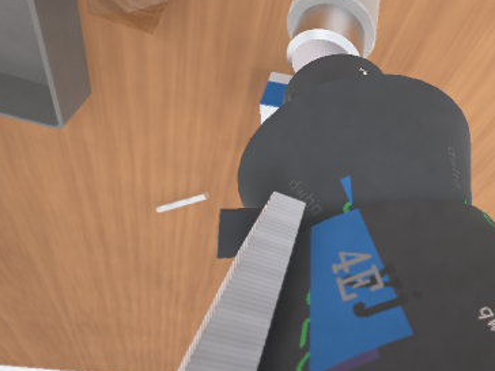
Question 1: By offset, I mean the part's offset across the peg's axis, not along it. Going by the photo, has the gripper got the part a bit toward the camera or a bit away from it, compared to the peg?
A bit toward the camera, 4.6 mm.

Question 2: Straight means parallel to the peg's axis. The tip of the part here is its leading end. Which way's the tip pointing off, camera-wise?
Away from the camera.

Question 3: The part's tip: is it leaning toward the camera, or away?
away

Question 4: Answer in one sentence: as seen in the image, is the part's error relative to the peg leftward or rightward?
Its error is rightward.

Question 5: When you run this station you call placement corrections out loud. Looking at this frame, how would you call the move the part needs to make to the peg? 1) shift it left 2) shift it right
1

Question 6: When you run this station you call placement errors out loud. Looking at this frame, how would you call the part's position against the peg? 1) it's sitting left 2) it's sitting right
2

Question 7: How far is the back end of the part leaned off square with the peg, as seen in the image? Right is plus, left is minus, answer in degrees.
16°
